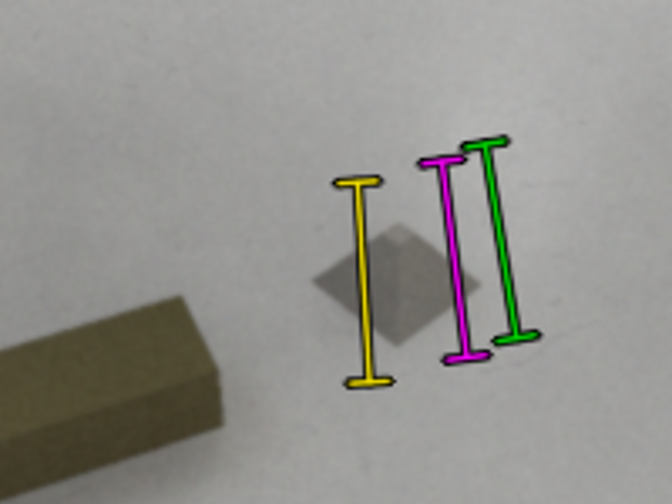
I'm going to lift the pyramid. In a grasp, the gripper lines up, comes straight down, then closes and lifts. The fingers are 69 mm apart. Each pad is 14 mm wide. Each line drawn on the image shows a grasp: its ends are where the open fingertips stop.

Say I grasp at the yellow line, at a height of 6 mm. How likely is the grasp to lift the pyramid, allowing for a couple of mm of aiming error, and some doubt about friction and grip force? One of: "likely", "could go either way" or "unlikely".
unlikely
